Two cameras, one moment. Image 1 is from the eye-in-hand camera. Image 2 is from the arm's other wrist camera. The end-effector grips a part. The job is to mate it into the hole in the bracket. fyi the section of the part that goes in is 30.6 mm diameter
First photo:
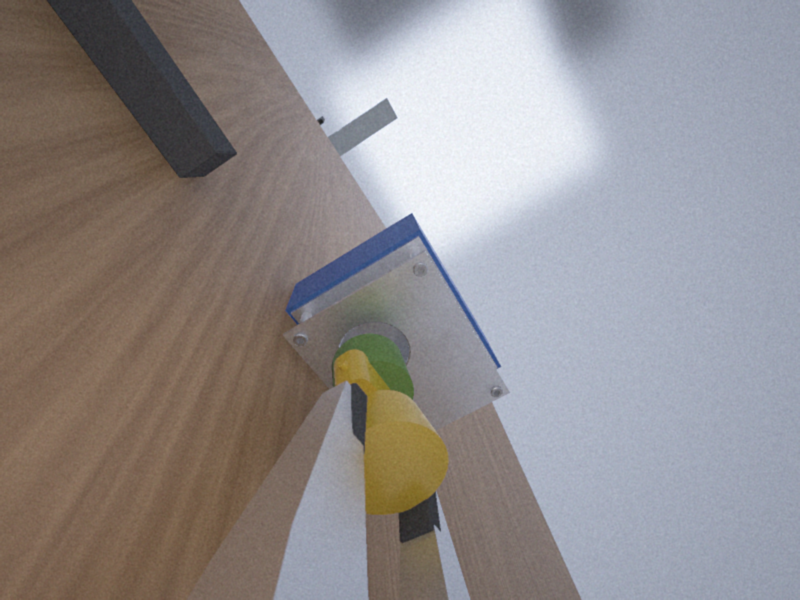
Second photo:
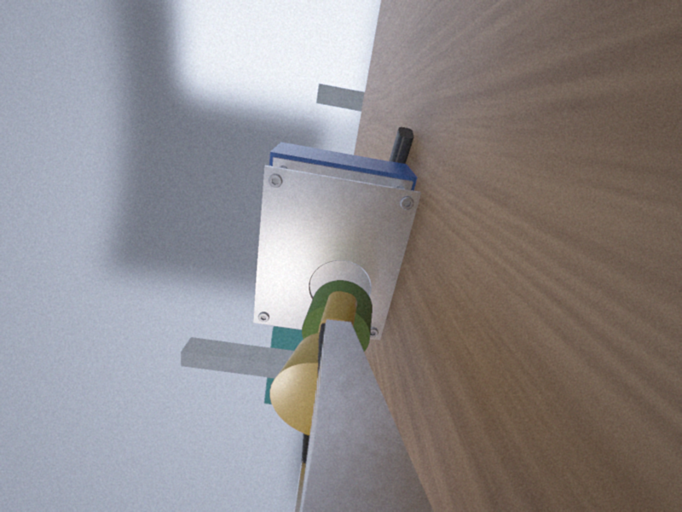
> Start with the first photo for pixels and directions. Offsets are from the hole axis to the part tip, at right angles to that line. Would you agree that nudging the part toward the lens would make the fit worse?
Yes

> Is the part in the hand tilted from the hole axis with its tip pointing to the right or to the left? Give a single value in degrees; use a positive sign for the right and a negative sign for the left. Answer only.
-6

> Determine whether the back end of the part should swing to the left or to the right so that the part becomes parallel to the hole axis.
left

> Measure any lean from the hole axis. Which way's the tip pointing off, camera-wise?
Away from the camera.

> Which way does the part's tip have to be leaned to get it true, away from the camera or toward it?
Toward
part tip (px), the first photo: (367, 363)
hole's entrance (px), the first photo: (374, 353)
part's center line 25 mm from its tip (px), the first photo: (374, 397)
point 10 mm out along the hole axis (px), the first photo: (375, 366)
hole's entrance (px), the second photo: (339, 288)
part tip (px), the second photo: (342, 305)
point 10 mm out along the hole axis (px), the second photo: (339, 298)
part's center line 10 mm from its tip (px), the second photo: (339, 316)
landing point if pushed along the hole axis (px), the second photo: (342, 294)
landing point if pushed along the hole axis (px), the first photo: (367, 350)
